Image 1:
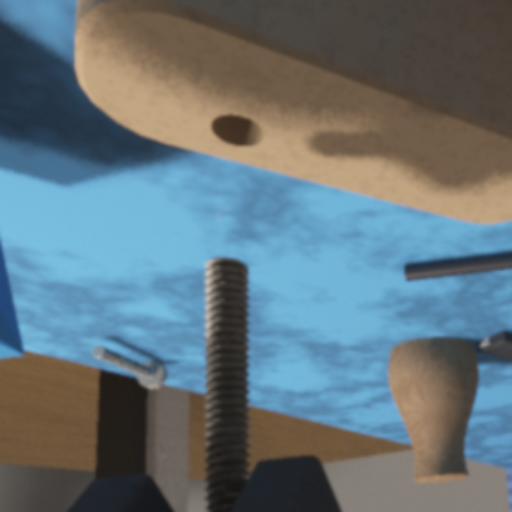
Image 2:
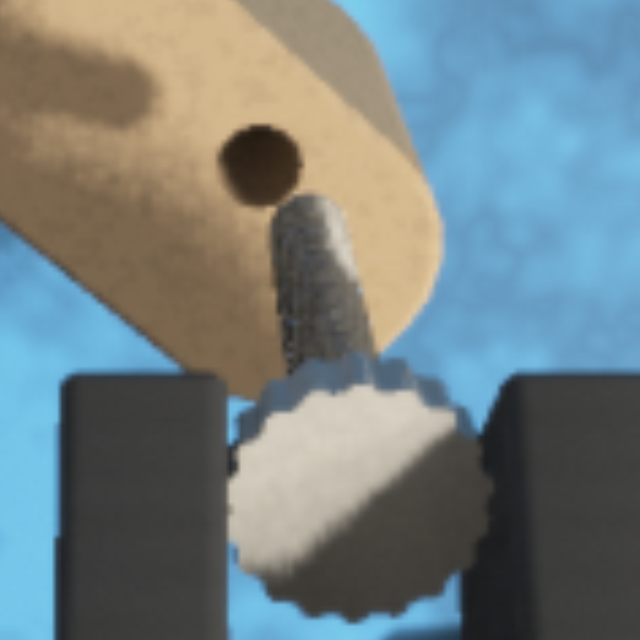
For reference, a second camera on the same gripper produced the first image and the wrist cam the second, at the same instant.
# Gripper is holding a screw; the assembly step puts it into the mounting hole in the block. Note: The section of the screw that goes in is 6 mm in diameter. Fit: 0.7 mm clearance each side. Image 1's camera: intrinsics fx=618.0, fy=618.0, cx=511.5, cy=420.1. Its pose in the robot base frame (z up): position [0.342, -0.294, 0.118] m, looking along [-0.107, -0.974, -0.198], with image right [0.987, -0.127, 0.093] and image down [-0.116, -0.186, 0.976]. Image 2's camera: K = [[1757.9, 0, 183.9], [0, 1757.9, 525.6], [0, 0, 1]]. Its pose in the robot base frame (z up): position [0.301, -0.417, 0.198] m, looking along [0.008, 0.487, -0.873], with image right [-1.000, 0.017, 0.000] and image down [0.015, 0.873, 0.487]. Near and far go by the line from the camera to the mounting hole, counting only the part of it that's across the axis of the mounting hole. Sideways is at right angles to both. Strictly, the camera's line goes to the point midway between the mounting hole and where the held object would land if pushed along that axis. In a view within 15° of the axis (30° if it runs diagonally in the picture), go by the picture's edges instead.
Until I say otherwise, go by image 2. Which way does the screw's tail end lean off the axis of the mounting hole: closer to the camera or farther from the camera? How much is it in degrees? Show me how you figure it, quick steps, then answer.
If it were straight, the screw would be seen about 20° from end-on
It's seen about 20° from end-on
Its tail end leans 20 - 20 = 0°
=> 0°

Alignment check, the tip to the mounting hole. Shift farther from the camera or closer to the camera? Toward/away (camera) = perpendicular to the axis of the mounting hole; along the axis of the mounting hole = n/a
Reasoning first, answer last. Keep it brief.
Image 2: tip at (307, 229), mounting hole at (259, 166)
Image 1: tip at (227, 265), mounting hole at (237, 131)
Let g be the gap along the axis, d the offset away from image 2's camera, and s the offset to the right in image 2
s ≈ 3.0 mm
In image 2 it looks 5.0 mm out along the axis: 0.31 g + 0.95 d - 0.03 s = 5.0
In image 1 it looks 18.4 mm out along the axis: 0.81 g - 0.45 d + 0.37 s = 18.4
Solving: g = 20.6 mm, d = -1.4 mm
=> farther
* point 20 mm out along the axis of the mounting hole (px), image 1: (238, 253)
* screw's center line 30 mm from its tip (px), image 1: (227, 466)
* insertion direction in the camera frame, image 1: [-0.09, -0.98, 0.20]
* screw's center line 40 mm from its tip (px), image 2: (352, 479)
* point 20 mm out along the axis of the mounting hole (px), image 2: (269, 248)
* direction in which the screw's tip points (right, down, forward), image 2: [0.00, -0.49, 0.87]
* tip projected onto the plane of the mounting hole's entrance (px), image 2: (292, 146)
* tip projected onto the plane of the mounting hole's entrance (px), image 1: (227, 141)
